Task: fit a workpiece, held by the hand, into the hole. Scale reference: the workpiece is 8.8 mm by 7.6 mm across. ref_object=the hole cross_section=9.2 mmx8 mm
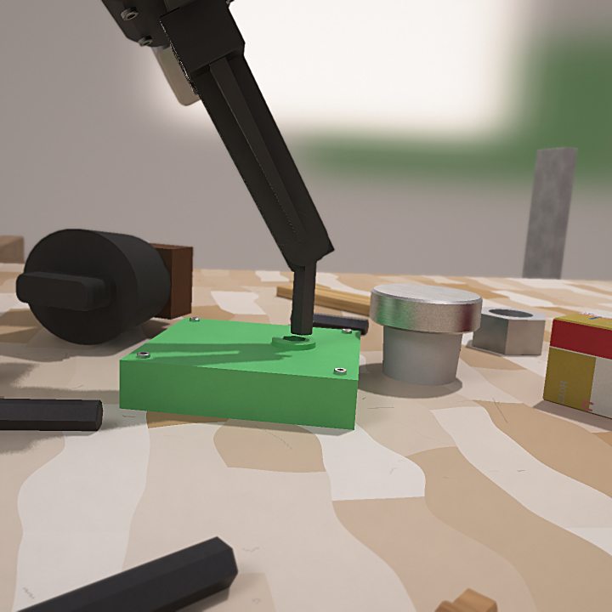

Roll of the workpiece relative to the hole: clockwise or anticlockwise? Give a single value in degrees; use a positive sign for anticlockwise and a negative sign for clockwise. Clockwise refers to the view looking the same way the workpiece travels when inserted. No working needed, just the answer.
4
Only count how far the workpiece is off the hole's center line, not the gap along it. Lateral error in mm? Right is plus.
2.5 mm
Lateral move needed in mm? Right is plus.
-2.5 mm
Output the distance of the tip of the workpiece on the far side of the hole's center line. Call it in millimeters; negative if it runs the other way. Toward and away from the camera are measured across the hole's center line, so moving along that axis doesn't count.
-0.3
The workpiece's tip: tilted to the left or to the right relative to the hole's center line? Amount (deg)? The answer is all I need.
0°
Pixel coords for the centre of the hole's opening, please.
(294, 338)
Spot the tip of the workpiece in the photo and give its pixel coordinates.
(301, 333)
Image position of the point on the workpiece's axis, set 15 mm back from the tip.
(304, 291)
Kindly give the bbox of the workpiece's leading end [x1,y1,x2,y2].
[292, 331, 310, 335]
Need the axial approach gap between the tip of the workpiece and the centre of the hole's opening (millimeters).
2.2
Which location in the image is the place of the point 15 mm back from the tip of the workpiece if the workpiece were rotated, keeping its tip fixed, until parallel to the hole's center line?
(303, 291)
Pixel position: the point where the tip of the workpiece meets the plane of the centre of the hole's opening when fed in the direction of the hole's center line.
(301, 339)
